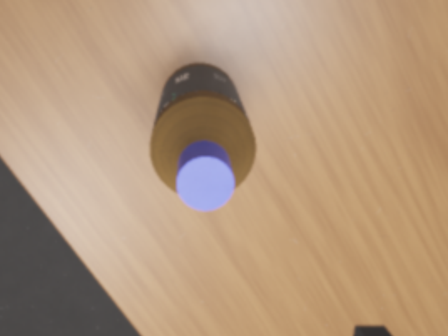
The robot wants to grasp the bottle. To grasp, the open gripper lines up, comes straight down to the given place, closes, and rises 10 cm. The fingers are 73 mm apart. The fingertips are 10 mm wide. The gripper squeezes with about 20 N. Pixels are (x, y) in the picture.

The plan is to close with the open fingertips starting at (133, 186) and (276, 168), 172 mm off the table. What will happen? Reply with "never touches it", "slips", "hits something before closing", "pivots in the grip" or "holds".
holds
